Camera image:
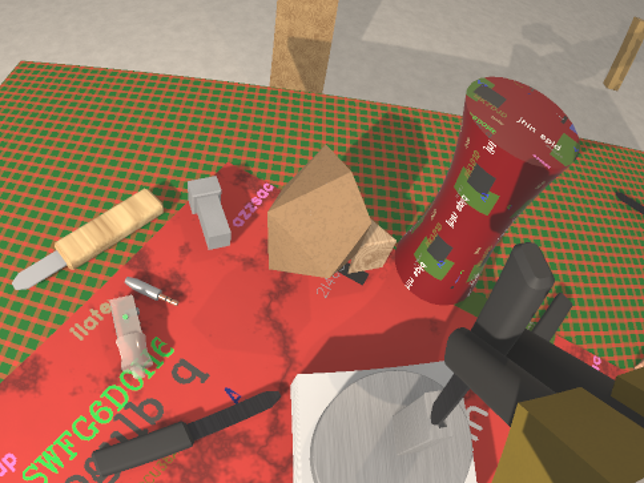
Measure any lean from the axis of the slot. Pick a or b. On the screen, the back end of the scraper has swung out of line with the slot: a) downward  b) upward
b
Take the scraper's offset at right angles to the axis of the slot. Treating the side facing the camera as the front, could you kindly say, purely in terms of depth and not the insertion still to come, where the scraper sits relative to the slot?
In front of it
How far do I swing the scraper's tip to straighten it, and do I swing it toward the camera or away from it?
4°, toward the camera
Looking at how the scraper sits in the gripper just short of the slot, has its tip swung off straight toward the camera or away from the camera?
Its tip has swung 4° away from the camera.
